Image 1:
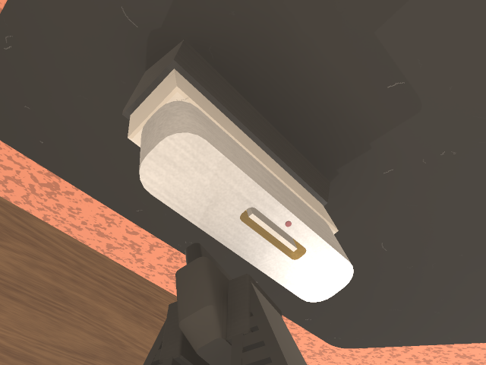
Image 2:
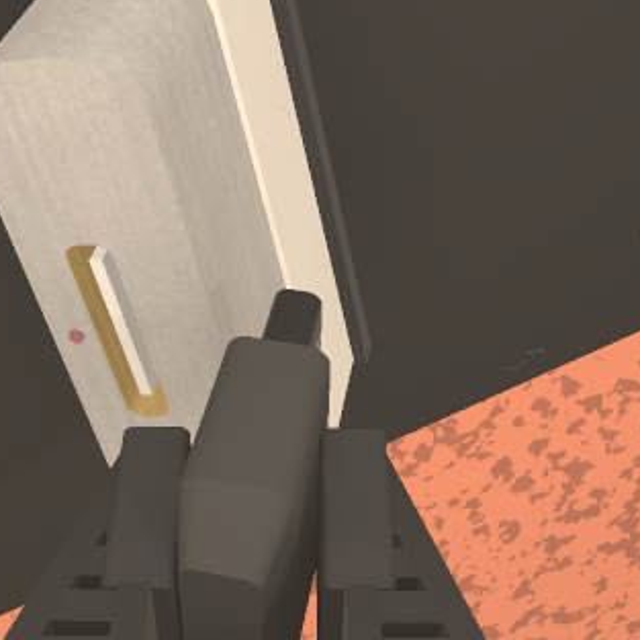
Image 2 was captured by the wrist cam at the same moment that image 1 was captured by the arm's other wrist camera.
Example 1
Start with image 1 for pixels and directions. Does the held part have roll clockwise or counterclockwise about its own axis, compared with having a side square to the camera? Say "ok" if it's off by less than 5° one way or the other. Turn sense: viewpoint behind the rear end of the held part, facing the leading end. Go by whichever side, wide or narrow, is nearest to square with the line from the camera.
Counterclockwise

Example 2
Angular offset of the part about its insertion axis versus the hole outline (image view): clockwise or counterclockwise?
clockwise

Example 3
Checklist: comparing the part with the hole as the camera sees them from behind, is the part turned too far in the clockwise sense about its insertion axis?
Yes

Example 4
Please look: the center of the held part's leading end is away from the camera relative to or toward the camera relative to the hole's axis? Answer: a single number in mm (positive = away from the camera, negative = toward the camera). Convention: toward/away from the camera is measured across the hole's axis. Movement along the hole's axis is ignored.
6.6

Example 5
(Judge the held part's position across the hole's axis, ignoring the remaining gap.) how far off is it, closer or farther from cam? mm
farther, 6.6 mm

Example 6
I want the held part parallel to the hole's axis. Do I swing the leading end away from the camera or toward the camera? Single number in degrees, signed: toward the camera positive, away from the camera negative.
0

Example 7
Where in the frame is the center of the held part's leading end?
(215,271)

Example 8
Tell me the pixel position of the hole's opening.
(274,235)

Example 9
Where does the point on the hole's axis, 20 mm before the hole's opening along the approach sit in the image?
(292,280)

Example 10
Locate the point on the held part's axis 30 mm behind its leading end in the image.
(229,351)

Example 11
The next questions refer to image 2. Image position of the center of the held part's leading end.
(297,376)

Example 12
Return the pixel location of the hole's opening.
(119,335)

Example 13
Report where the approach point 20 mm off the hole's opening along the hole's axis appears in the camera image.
(58,468)

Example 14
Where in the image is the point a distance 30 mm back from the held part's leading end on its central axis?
(233,606)

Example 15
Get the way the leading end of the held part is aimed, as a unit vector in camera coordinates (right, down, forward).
[0.20, -0.58, 0.79]

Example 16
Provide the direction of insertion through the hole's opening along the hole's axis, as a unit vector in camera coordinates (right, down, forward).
[0.20, -0.58, 0.79]

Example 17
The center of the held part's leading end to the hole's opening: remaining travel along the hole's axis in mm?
1.2 mm

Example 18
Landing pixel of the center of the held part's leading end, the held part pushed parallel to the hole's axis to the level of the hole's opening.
(299,368)

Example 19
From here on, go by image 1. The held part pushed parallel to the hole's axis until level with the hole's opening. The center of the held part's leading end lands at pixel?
(214,268)
